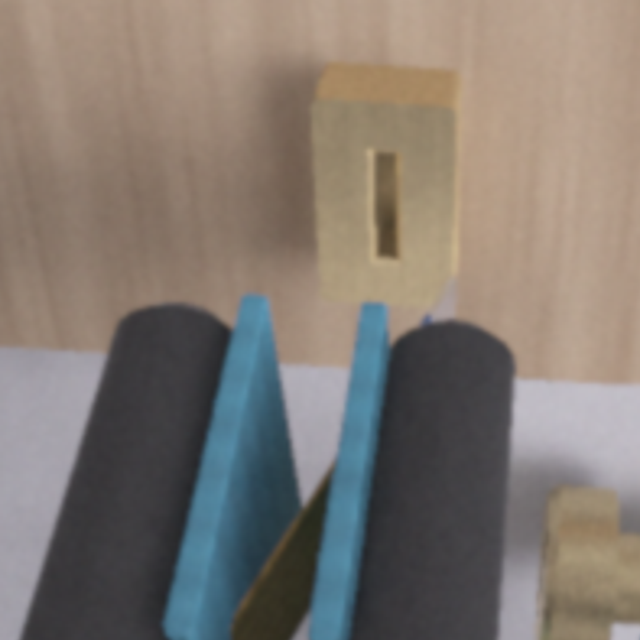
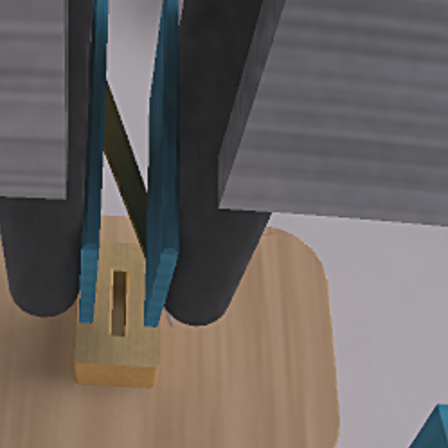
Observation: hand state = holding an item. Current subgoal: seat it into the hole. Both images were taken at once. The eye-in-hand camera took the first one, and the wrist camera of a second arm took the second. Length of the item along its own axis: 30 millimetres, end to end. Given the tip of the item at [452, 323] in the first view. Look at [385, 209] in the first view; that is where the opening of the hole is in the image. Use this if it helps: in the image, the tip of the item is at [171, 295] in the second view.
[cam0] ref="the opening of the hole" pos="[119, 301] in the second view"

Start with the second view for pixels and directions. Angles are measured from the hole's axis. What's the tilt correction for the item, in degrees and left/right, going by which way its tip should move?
17° left

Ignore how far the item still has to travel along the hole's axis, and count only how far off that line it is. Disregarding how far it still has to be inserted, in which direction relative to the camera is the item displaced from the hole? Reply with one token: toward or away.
toward

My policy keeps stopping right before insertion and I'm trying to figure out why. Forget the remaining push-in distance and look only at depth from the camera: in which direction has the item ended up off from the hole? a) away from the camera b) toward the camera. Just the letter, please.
b

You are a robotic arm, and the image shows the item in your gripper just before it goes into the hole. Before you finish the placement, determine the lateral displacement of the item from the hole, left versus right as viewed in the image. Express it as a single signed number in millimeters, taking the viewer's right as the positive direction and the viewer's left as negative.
+5.6 mm

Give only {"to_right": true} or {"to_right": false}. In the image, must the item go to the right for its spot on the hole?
{"to_right": false}

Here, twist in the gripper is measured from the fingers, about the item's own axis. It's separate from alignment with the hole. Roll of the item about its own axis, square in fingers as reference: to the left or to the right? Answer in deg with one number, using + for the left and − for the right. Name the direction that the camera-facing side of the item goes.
0
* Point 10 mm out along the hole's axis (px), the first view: [365, 299]
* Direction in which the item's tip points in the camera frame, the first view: [0.31, -0.57, 0.76]
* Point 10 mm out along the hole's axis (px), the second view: [124, 250]
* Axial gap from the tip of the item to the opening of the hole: 7.4 mm
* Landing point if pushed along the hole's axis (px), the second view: [164, 331]
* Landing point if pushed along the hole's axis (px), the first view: [460, 257]

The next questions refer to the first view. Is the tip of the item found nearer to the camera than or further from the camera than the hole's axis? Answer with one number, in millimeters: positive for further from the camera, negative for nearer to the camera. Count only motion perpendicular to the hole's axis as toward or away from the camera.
2.9
